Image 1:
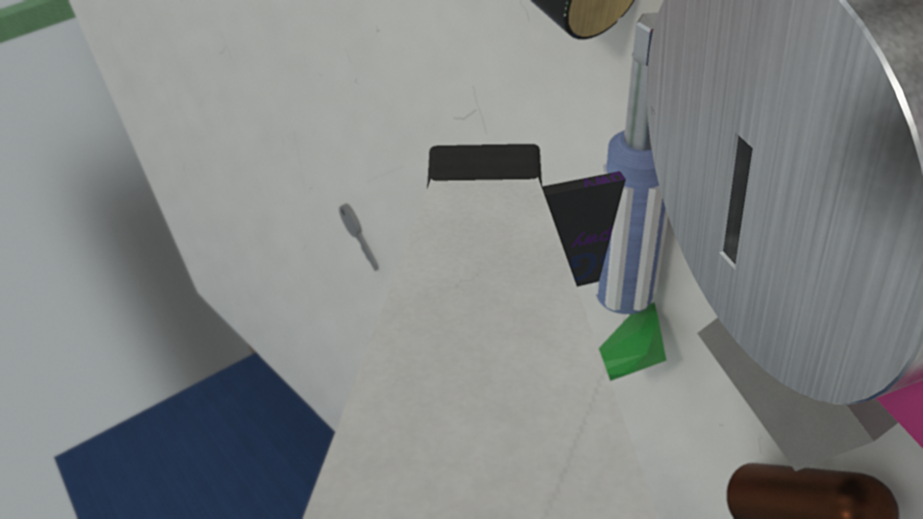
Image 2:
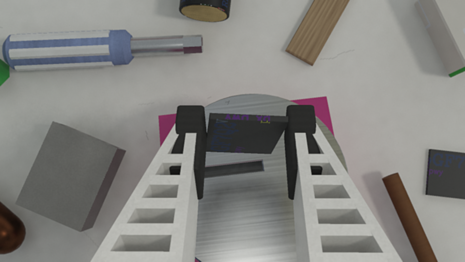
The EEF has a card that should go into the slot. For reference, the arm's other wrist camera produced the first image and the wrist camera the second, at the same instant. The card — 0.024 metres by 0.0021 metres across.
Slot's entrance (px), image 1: (734, 203)
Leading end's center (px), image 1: (609, 228)
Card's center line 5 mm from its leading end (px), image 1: (583, 234)
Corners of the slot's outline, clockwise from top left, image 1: (736, 135), (750, 149), (733, 266), (720, 252)
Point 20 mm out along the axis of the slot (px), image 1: (632, 236)
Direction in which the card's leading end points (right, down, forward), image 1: [0.94, -0.20, 0.29]
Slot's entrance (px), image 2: (230, 169)
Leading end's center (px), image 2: (238, 150)
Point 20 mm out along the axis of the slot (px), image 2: (229, 154)
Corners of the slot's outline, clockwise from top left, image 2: (198, 167), (261, 160), (263, 170), (199, 177)
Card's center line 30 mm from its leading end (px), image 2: (248, 119)
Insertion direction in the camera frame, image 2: [0.03, 0.34, 0.94]
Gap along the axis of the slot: 24 mm
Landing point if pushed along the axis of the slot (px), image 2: (239, 168)
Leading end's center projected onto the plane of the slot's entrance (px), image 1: (737, 188)

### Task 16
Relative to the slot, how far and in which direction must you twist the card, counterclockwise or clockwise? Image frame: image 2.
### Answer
Twist it 7° counterclockwise.

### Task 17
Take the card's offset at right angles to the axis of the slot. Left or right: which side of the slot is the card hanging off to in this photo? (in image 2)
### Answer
right

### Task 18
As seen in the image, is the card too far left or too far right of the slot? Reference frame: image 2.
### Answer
Too far right

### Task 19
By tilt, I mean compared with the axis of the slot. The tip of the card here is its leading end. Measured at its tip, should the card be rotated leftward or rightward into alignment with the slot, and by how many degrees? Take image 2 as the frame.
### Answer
Rightward, 7°

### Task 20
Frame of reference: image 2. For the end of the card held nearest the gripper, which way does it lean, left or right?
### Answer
right

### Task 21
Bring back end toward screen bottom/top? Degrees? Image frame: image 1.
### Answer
Toward screen bottom, 5°

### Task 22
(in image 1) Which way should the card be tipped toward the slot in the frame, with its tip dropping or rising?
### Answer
rising
